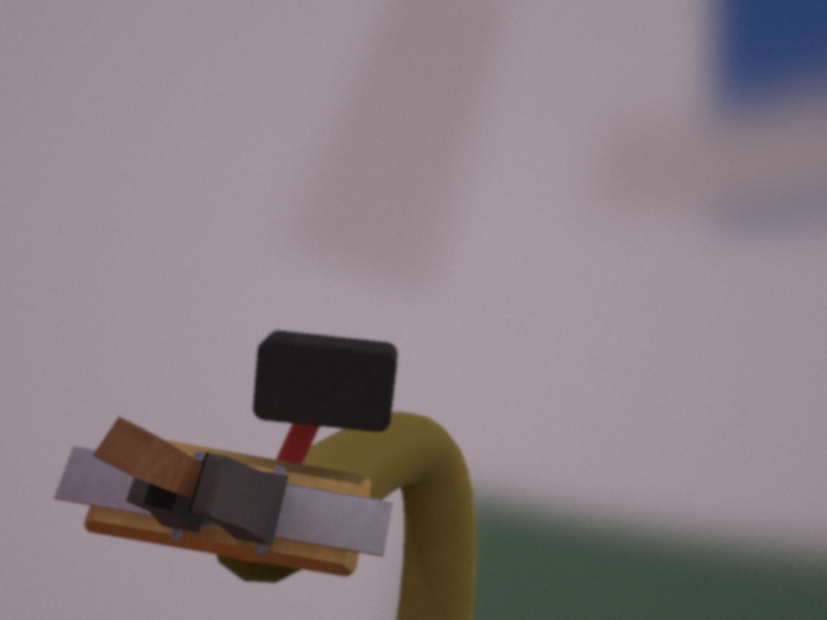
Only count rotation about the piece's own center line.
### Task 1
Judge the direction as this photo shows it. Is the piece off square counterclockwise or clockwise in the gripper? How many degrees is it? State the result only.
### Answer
clockwise, 16°

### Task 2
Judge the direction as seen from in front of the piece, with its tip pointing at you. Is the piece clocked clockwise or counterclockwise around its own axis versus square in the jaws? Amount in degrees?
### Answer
clockwise, 16°

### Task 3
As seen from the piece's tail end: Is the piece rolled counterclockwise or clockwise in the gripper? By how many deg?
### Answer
counterclockwise, 16°
